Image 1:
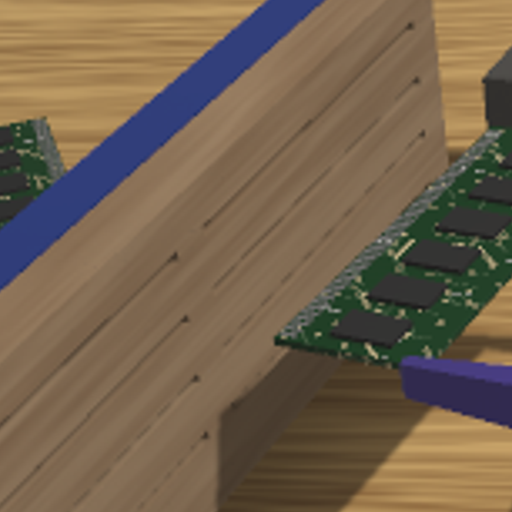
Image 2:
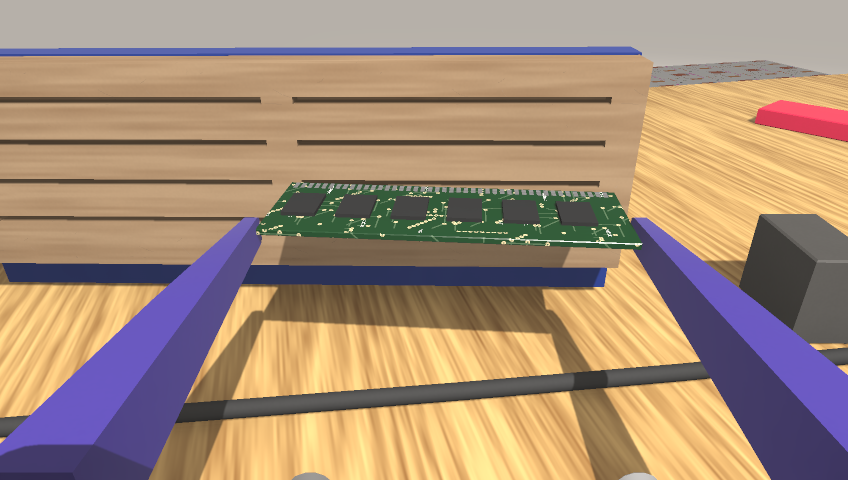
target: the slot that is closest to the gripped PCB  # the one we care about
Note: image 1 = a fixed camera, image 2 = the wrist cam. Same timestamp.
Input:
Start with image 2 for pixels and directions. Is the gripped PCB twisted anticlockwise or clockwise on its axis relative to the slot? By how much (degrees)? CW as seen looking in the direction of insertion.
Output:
0°
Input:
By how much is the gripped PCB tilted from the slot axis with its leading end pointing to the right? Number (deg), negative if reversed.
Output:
+3
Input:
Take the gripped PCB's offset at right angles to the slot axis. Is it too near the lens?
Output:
Yes
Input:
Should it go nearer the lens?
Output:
No
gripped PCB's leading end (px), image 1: (390, 227)
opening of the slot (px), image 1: (331, 234)
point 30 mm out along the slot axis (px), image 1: (468, 253)
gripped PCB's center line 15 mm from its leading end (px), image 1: (458, 238)
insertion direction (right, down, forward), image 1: [-0.92, -0.14, 0.36]
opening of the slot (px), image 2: (449, 183)
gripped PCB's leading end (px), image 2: (449, 189)
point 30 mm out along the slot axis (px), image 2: (450, 226)
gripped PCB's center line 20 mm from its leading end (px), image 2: (446, 219)
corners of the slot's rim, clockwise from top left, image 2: (306, 180), (594, 181), (593, 187), (307, 186)
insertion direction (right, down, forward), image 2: [0.03, -0.46, 0.89]
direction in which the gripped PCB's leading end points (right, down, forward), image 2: [0.08, -0.46, 0.89]
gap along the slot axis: 13.5 mm
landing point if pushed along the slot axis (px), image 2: (449, 172)
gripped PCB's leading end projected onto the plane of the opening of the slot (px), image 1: (328, 218)
